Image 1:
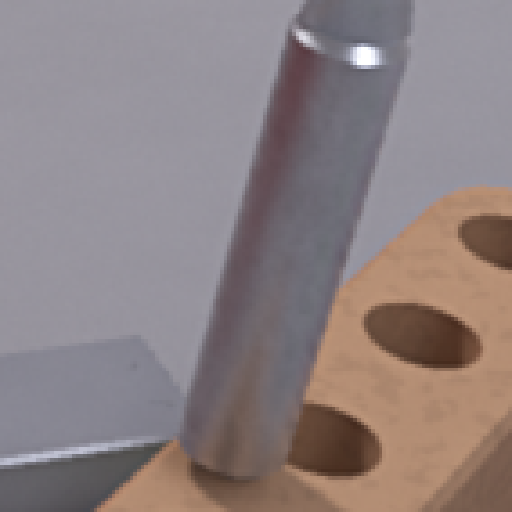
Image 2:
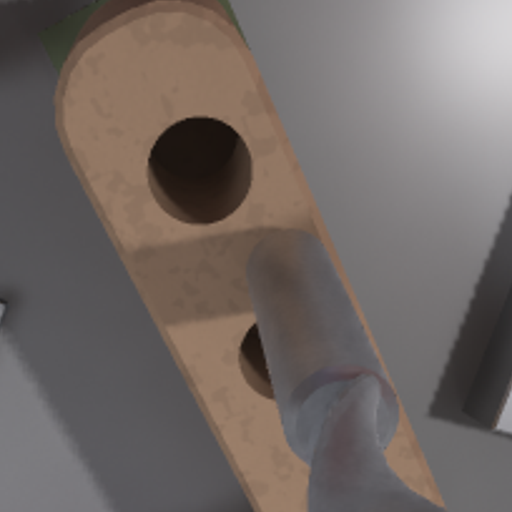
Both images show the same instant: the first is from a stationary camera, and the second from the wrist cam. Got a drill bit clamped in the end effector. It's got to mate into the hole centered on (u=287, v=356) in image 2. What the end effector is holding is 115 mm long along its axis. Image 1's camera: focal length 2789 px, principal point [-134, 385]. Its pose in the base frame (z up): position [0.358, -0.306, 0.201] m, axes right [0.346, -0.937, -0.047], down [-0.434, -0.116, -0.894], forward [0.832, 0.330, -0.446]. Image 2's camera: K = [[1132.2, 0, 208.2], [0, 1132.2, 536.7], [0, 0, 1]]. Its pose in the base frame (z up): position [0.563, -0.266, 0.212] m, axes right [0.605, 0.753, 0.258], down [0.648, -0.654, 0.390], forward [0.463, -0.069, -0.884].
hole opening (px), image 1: [318, 438]
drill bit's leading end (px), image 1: [229, 454]
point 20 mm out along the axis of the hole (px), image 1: [364, 287]
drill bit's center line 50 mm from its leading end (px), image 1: [348, 41]
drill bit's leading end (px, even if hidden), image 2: [287, 269]
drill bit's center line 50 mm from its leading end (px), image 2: [340, 416]
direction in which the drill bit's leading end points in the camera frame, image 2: [-0.05, -0.51, 0.86]
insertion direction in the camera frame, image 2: [-0.05, -0.50, 0.87]
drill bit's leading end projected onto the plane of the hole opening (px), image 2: [286, 265]
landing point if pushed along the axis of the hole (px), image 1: [225, 466]
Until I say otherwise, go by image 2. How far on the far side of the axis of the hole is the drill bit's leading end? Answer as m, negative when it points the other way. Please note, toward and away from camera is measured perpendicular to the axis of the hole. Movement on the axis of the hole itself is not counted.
-0.0132
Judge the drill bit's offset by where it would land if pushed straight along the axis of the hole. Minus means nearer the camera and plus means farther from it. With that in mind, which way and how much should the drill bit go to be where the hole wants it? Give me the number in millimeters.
+13.2 mm
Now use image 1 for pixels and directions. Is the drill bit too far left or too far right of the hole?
left
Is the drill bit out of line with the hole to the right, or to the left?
left
